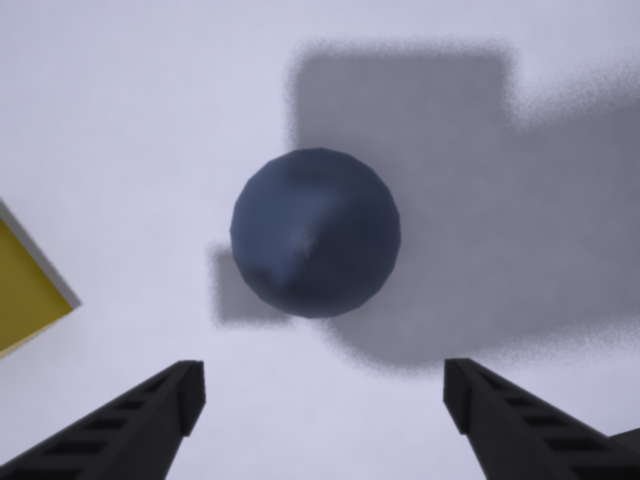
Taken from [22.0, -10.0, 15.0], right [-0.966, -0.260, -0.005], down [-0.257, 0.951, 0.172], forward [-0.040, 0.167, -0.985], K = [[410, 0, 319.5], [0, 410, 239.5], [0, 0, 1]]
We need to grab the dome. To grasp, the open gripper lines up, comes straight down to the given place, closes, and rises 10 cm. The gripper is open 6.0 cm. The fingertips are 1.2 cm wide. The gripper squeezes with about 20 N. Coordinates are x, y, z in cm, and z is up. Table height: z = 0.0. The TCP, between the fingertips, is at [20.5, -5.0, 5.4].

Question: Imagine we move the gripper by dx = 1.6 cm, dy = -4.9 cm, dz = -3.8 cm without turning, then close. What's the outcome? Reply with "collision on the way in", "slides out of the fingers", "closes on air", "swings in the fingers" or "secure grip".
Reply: slides out of the fingers

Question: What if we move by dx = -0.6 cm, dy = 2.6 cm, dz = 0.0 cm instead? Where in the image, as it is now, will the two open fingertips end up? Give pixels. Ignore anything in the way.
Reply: [205, 474] and [432, 472]

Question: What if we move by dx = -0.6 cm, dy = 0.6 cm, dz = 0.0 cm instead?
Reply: [225, 407] and [459, 405]
